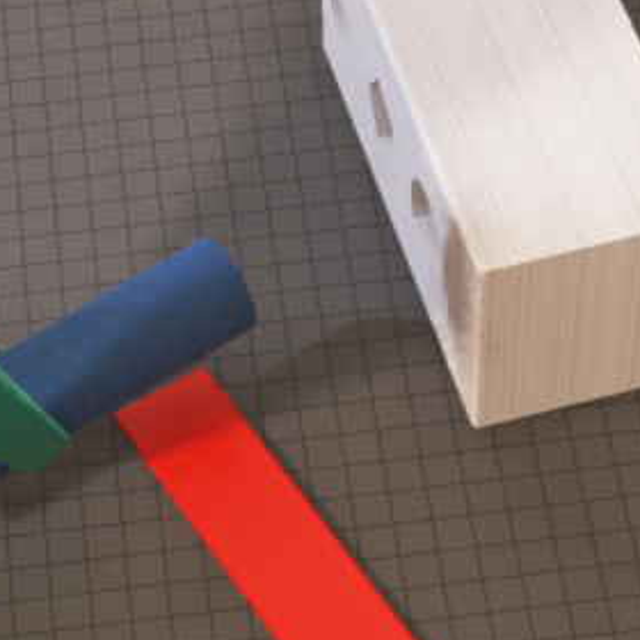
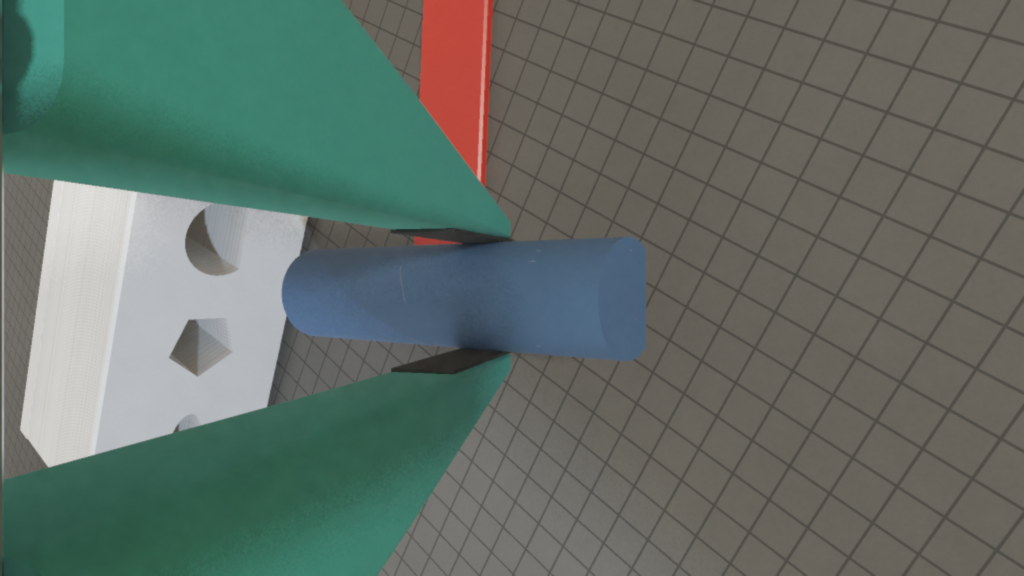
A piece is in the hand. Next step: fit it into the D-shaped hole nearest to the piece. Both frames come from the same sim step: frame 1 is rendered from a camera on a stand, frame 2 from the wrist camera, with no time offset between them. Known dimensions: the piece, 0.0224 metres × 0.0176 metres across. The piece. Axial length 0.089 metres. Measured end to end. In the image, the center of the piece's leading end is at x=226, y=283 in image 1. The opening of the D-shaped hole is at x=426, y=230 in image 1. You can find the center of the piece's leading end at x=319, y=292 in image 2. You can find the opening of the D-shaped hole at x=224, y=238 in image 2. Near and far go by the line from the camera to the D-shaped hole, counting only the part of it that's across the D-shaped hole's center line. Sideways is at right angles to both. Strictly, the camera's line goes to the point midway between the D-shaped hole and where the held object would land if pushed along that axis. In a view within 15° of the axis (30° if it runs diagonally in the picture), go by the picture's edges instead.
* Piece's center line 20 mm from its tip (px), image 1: x=149, y=328
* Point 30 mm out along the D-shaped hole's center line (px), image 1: x=293, y=261
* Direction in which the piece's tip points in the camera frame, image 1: [0.82, -0.49, 0.29]
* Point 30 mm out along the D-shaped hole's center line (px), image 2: x=280, y=273
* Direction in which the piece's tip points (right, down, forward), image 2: [-0.79, 0.00, 0.61]
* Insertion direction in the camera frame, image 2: [-0.74, -0.34, 0.58]
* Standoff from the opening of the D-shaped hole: 45 mm
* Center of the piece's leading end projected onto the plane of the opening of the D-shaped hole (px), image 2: x=230, y=239
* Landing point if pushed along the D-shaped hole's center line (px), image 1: x=426, y=235
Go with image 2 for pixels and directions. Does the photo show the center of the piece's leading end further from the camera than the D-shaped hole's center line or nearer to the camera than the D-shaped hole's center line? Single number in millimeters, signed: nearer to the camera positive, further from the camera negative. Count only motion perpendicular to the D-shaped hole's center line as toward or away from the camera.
-2
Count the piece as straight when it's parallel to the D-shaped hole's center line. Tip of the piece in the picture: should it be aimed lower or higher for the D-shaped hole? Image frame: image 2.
higher
